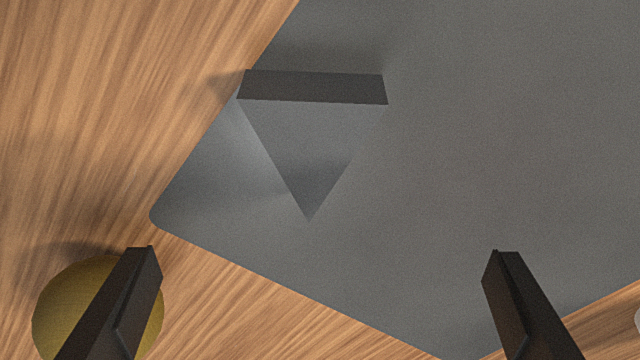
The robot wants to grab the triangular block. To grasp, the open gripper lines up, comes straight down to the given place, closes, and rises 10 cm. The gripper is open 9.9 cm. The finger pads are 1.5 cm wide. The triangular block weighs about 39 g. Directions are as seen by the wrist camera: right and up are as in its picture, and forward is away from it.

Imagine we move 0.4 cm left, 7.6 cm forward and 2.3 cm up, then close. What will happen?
It's held firmly, and lifts cleanly.
